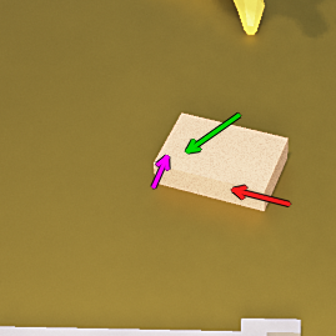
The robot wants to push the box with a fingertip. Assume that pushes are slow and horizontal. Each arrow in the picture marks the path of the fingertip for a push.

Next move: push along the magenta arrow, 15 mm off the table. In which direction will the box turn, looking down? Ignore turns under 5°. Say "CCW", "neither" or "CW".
CW
